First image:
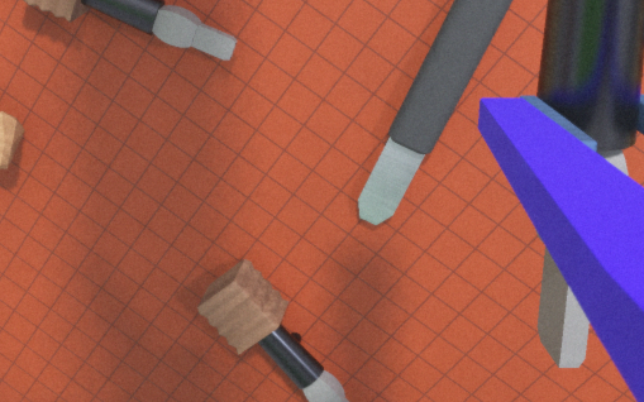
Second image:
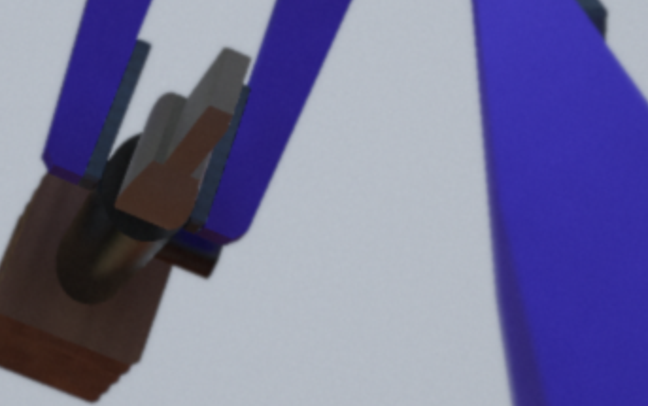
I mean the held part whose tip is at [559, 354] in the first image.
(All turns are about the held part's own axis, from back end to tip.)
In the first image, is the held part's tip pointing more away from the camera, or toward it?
away
